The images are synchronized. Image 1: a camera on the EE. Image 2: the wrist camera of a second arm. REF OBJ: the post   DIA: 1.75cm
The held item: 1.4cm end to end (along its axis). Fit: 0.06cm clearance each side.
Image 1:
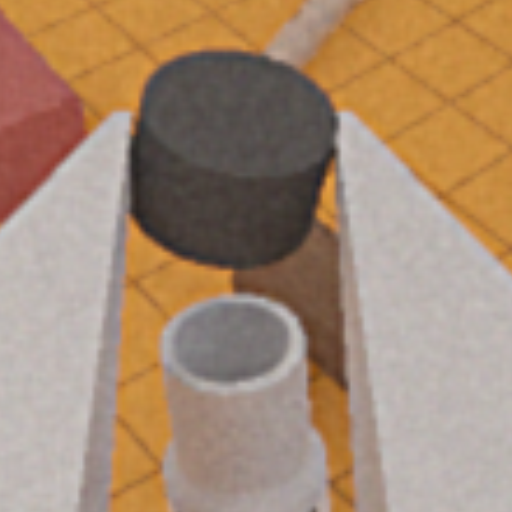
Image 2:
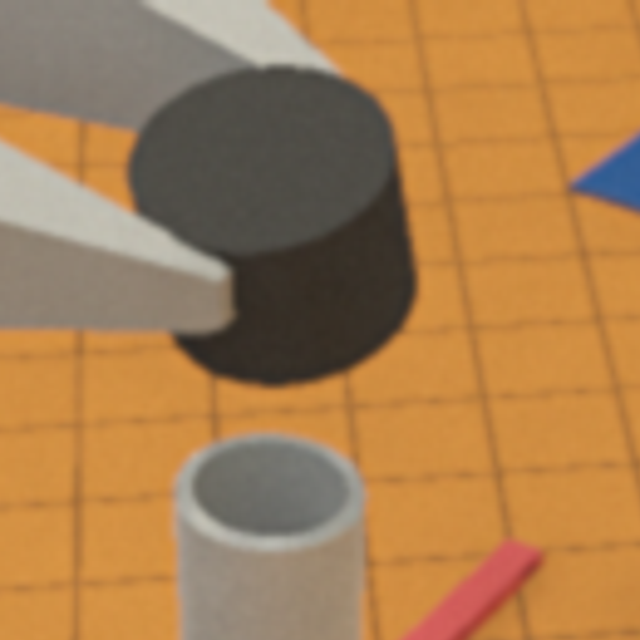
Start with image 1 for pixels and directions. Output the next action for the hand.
Swing the held item's tail end 13.2° left and 4.2° away from the camera, pivoting on its leading end. Move the held item 2.3 mm toward the camera. Then slide it straight on.
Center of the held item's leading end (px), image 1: [219, 203]
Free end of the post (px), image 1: [231, 341]
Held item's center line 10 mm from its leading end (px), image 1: [234, 139]
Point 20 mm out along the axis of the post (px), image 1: [218, 219]
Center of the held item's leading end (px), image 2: [291, 296]
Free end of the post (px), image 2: [270, 488]
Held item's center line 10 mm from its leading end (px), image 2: [270, 200]
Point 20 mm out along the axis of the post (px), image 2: [269, 291]
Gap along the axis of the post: 20.4 mm
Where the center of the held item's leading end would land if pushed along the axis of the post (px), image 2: [291, 497]
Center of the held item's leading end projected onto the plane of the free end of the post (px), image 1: [232, 328]
